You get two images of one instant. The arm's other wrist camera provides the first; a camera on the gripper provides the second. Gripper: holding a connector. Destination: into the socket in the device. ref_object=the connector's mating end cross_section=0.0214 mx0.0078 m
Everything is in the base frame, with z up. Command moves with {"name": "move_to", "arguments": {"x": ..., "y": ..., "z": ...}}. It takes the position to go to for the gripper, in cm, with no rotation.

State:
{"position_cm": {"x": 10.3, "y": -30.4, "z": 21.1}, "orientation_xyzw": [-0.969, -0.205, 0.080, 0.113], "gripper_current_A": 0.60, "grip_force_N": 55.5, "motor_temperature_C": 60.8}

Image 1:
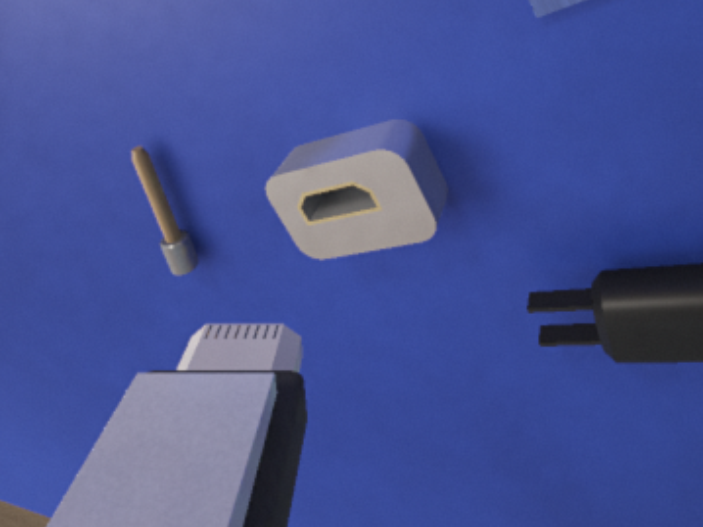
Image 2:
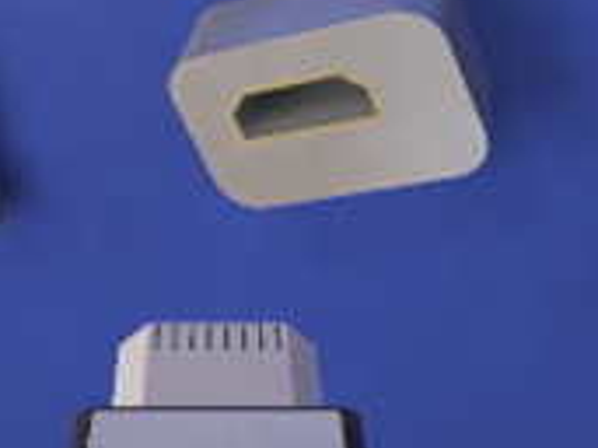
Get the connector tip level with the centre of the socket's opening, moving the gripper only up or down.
{"name": "move_to", "arguments": {"x": 10.3, "y": -30.4, "z": 16.5}}
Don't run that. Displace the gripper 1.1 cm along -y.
{"name": "move_to", "arguments": {"x": 10.3, "y": -31.5, "z": 21.1}}
